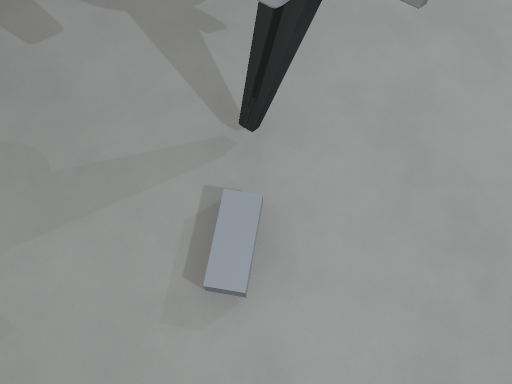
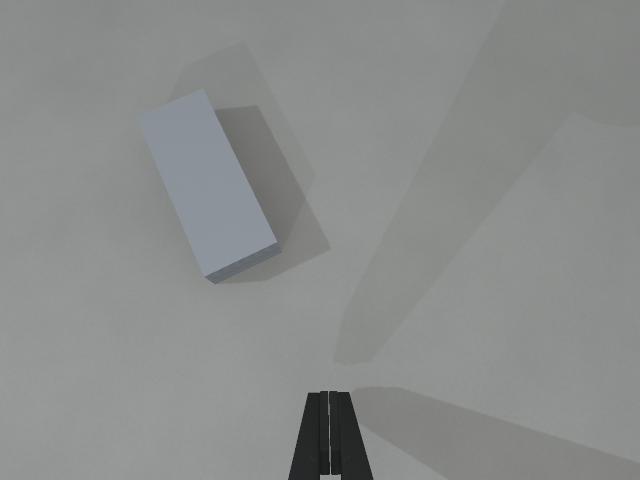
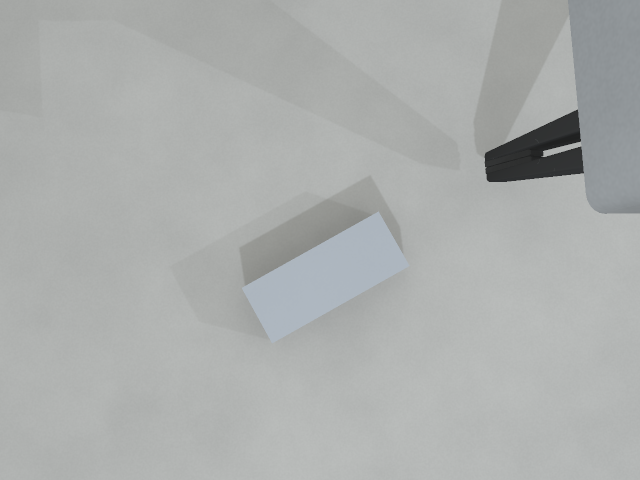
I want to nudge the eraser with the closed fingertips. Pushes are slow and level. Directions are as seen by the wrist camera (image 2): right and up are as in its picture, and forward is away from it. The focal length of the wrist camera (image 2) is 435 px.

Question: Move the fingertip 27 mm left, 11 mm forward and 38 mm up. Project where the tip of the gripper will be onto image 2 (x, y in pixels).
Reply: (235, 255)

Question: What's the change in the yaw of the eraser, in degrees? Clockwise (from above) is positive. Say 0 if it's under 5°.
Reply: 0
